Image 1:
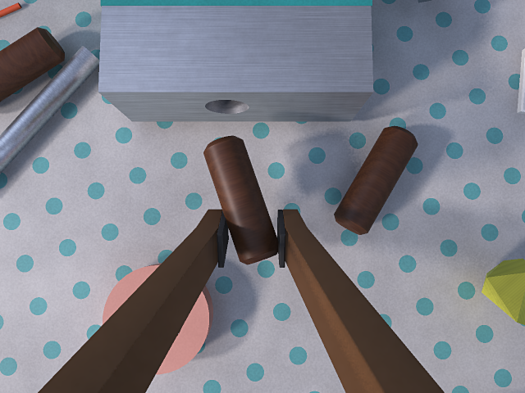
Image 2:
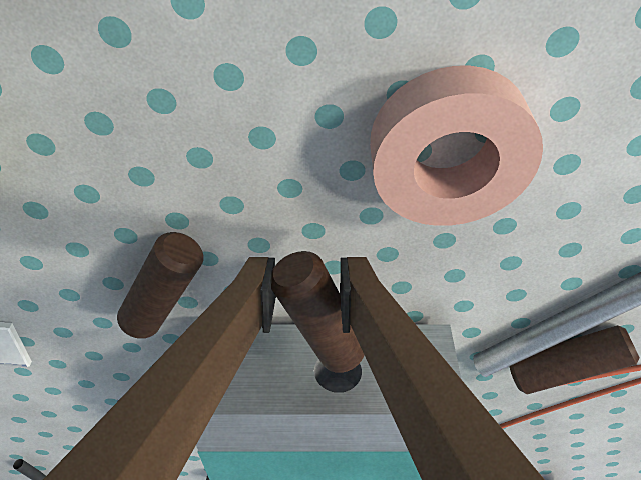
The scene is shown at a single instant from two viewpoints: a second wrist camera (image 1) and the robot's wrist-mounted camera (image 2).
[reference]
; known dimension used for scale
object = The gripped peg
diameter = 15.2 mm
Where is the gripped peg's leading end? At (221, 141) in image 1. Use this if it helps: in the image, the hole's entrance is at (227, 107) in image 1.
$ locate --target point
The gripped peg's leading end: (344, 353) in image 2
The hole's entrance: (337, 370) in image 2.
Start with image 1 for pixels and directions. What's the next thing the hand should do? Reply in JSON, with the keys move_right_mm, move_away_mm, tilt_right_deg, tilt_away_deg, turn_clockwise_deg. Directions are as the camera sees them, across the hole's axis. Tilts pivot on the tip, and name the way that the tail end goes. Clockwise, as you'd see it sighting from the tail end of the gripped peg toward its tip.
{"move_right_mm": 1.8, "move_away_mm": 1.3, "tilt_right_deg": -19, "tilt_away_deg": 3, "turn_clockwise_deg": 0}
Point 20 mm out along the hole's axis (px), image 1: (226, 160)
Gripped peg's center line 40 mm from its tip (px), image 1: (257, 246)
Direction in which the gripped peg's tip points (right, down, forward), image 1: [-0.33, -0.94, 0.10]
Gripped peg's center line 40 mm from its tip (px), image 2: (299, 279)
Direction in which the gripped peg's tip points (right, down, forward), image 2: [0.33, 0.64, 0.69]
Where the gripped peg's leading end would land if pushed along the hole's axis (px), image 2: (342, 374)
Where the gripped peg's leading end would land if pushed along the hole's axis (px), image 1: (222, 105)
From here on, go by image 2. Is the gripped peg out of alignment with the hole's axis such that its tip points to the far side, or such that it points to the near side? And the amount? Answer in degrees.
Far side, 2.1°
